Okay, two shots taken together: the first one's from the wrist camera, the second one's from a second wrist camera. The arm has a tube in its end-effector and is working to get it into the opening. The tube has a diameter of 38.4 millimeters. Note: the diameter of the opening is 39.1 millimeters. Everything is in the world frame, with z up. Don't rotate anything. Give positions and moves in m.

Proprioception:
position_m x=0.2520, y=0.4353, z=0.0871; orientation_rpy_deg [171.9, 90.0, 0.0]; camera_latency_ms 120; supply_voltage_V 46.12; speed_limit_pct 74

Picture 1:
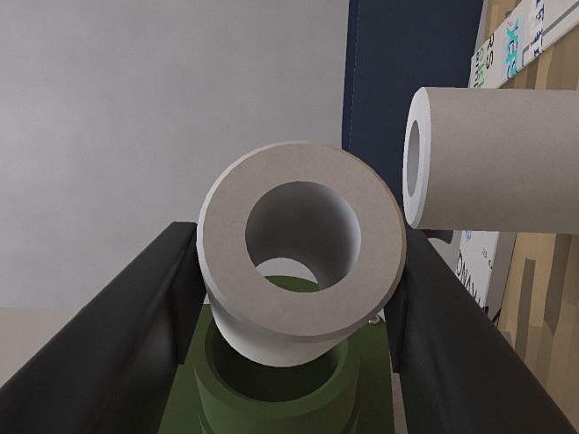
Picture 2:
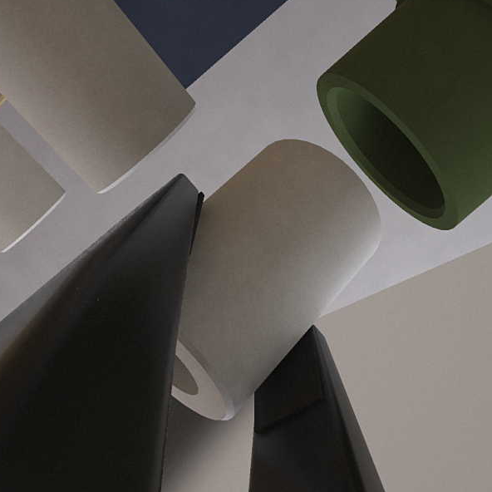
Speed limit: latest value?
74%
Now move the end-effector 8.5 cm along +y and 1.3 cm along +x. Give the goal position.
x=0.2650, y=0.5203, z=0.0871
